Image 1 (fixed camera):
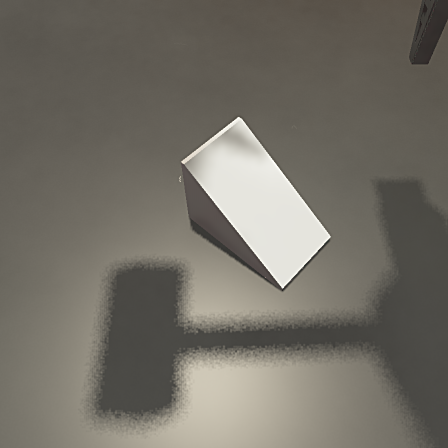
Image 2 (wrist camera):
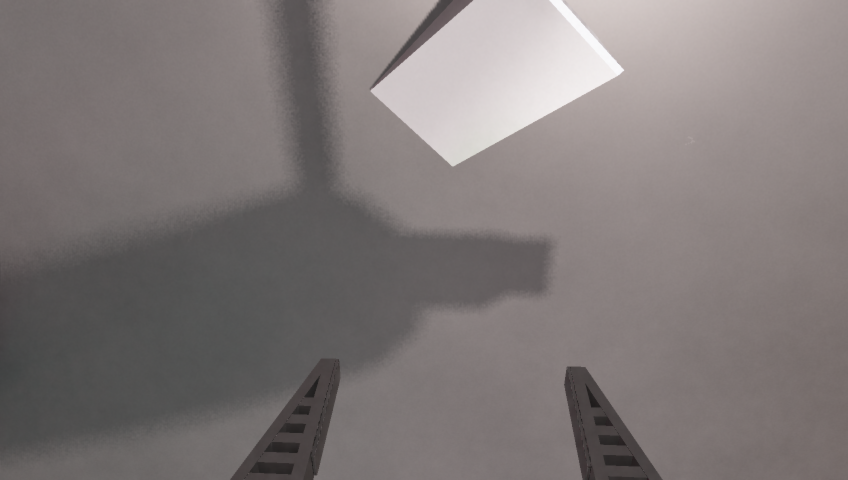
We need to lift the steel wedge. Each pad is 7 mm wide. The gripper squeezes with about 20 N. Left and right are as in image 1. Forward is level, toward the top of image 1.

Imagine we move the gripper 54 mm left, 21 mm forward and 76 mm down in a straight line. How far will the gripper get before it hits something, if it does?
About 91 mm
